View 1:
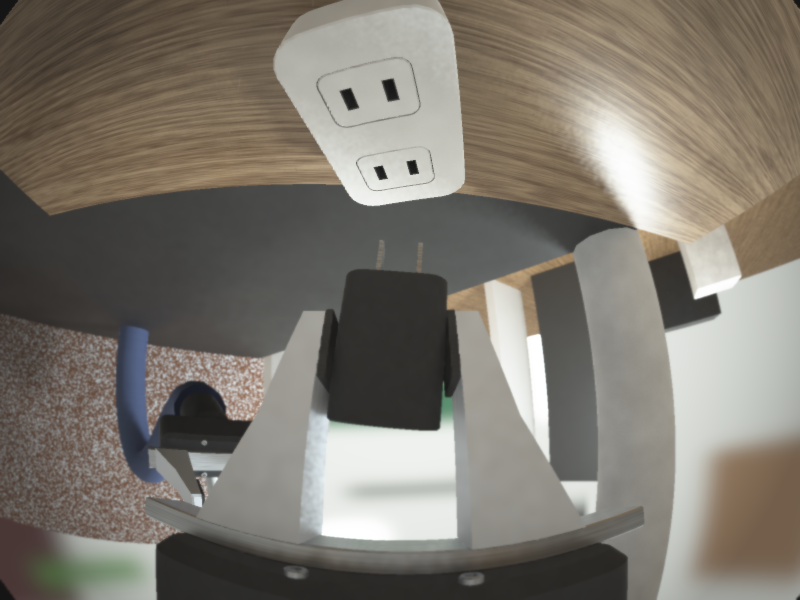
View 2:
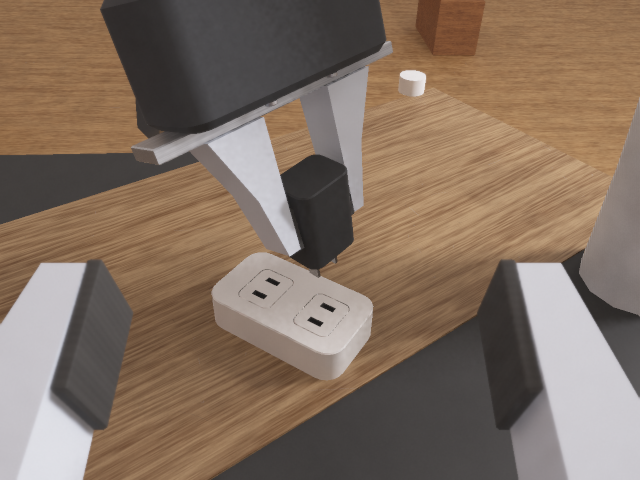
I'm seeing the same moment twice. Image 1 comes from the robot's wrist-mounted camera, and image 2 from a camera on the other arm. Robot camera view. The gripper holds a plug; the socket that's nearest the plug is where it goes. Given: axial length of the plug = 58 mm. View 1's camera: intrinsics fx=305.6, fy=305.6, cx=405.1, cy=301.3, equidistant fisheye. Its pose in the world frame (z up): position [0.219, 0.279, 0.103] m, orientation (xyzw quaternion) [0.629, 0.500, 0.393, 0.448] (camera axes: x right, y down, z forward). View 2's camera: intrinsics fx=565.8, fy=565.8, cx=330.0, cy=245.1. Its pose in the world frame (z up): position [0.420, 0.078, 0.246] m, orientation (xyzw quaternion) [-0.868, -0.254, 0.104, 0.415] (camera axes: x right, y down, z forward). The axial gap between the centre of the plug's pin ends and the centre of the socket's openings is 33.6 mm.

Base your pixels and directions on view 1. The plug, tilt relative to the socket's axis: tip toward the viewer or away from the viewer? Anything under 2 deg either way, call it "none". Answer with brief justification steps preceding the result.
If it were straight, the plug would be seen about 63° from end-on
It's seen about 59° from end-on
Its rear end leans 63 - 59 = 4° toward the viewer, so its tip points away from the viewer
Answer: Away
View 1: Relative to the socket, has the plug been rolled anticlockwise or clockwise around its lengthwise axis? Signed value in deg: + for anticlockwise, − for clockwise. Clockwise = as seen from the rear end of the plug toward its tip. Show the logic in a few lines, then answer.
Across its tip, its midline runs from (380, 244) to (422, 246)
Matched to the socket, that would run from (381, 246) to (422, 244)
So it's rolled about 11° clockwise
Answer: -11
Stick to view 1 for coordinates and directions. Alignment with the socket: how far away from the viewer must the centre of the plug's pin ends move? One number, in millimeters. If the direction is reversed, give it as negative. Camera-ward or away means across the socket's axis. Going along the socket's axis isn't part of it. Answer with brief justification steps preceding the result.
View 1: tip at (401, 245), socket at (396, 170)
View 2: tip at (323, 267), socket at (321, 314)
Let g be the gap along the axis, d the offset away from view 1's camera, and s the offset to the right in view 1
s ≈ 0.5 mm
In view 1 it looks 25.2 mm out along the axis: 0.75 g + 0.66 d = 25.2
In view 2 it looks 23.4 mm out along the axis: 0.69 g - 0.48 d + 0.54 s = 23.4
Solving: g = 33.6 mm, d = 0.0 mm
Answer: 0.0
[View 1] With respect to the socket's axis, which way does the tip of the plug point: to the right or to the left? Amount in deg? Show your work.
Tip at (401, 245)
50 mm back along its center line: (386, 399)
If it were straight, that would be at (408, 399)
The difference has a component of 21.9 px to the left
At about 3.44 px/mm, that's 21.9 / 3.44 = 6.4 mm
Its rear end leans asin(6.4 / 50) = 7° that way, so its tip points to the right
Answer: 7 deg right
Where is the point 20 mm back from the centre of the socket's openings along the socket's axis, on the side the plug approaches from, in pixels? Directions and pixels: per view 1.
(398, 211)
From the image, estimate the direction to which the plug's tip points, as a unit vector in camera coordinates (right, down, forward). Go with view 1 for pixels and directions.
[0.08, -0.94, 0.34]
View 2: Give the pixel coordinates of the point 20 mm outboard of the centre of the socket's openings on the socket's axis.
(322, 287)
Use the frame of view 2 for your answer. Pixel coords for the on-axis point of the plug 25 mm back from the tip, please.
(318, 231)
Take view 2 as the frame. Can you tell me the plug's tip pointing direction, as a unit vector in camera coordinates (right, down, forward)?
[0.10, 0.73, 0.67]
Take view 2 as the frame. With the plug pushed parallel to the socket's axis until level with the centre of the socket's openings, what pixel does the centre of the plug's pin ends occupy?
(322, 313)
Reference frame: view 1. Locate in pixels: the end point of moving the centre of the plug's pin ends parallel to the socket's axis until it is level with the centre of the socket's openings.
(397, 170)
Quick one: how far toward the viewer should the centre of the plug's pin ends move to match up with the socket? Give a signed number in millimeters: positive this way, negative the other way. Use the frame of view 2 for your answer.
+0.3
